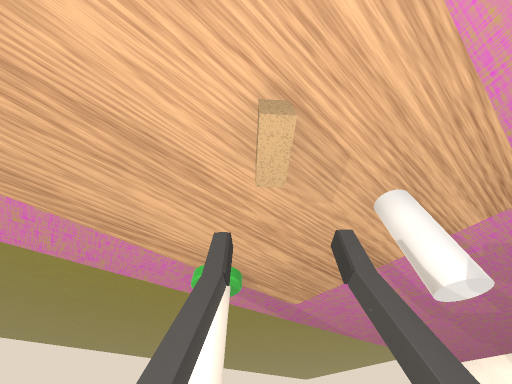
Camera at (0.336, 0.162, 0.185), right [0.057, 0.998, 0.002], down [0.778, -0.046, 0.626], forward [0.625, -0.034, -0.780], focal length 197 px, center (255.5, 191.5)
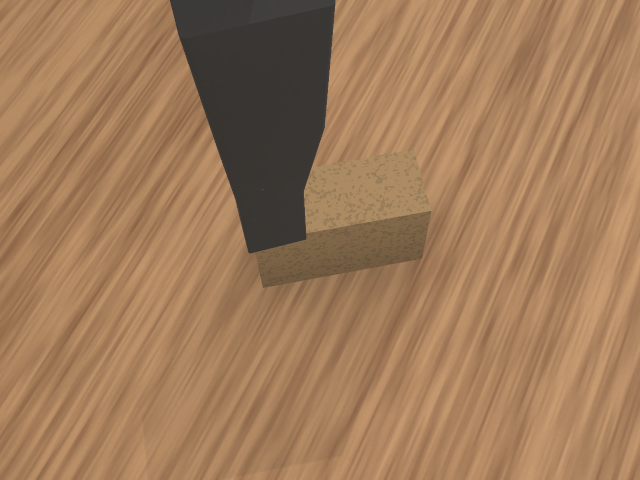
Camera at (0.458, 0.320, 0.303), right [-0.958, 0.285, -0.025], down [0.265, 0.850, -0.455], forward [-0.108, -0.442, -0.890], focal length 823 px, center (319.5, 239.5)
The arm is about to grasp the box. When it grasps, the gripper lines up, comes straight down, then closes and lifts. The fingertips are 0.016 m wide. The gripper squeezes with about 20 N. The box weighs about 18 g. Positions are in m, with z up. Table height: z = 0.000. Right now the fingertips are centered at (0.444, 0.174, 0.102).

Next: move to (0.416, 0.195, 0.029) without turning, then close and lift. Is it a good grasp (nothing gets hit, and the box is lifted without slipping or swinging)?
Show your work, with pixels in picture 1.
Open fingertips: (259, 149) and (336, 147)
Their height above the table: 0.029 m
Way in: a finger hits the box at (259, 164).
Answer: No.
